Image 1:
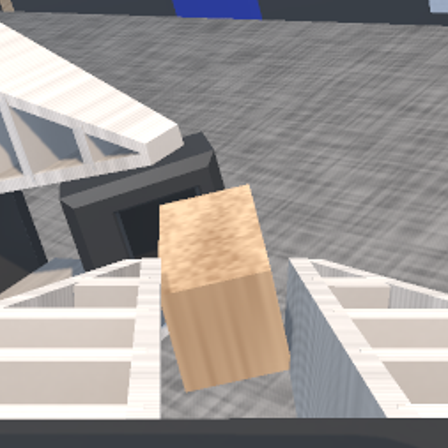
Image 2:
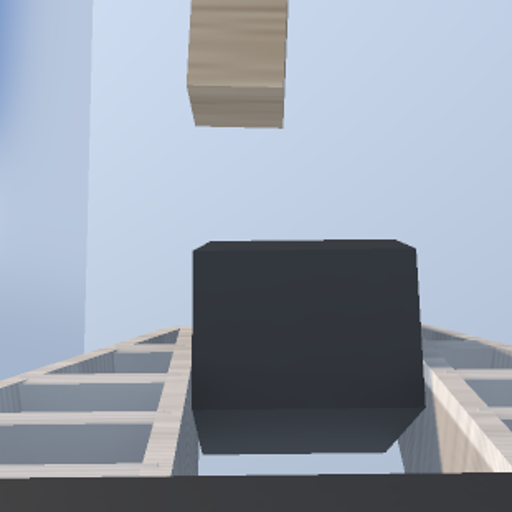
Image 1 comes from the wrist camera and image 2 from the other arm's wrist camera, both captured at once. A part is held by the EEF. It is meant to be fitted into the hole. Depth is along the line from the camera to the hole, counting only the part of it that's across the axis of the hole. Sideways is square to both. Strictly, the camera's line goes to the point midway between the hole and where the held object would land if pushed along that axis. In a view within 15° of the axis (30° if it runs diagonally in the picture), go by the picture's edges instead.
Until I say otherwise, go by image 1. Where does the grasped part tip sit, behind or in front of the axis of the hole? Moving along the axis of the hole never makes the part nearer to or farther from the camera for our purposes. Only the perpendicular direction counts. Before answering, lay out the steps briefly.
Image 1: leading end at (214, 236), hole at (169, 240)
Image 2: leading end at (237, 107), hole at (296, 283)
Let g be the gap along the axis, d the offset away from image 1's camera, and s the offset to the right in image 1
s ≈ 6.1 mm
In image 1 it looks 1.2 mm out along the axis: 0.29 g + 0.95 d - 0.06 s = 1.2
In image 2 it looks 22.3 mm out along the axis: 0.94 g - 0.05 d - 0.34 s = 22.3
Solving: g = 25.6 mm, d = -6.2 mm
Answer: in front
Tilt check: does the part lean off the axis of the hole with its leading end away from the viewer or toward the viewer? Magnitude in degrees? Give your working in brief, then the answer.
Leading end at (214, 236)
20 mm back along its center line: (222, 300)
If it were straight, that would be at (237, 286)
The difference has a component of 8.5 px away from the viewer
At about 8.39 px/mm, that's 8.5 / 8.39 = 1.0 mm
Its rear end leans asin(1.0 / 20) = 3° that way, so its leading end points toward the viewer
Answer: toward, 3°
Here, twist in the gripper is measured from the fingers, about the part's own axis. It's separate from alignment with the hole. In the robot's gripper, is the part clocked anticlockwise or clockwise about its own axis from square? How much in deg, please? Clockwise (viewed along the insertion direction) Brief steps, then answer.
Across its leading end, its midline runs from (170, 247) to (258, 226)
Square in the fingers, that would run from (169, 236) to (259, 236)
So it's rolled about 14° anticlockwise
Answer: anticlockwise, 14°
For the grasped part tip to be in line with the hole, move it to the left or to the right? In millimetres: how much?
left, 6.1 mm
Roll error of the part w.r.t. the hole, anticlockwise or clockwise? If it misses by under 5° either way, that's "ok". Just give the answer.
ok
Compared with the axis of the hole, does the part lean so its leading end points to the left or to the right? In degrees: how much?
right, 6°
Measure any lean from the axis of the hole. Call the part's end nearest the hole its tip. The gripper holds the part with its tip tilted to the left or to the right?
The tip is tilted to the right.
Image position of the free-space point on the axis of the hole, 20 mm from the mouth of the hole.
(182, 281)
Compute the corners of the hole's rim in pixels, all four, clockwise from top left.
(115, 214), (198, 187), (221, 266), (141, 291)
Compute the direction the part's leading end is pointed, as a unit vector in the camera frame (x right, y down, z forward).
[-0.02, -0.44, 0.90]
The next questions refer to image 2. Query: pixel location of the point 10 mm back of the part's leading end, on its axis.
(240, 33)
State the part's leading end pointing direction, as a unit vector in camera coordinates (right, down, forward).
[-0.05, 0.99, -0.13]
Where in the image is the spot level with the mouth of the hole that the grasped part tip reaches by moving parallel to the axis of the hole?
(239, 300)
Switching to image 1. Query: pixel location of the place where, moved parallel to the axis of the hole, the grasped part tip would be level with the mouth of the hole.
(192, 190)
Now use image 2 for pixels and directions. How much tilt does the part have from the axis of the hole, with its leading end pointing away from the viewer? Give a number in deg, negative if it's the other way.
6
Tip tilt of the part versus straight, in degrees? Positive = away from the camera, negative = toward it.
+6°
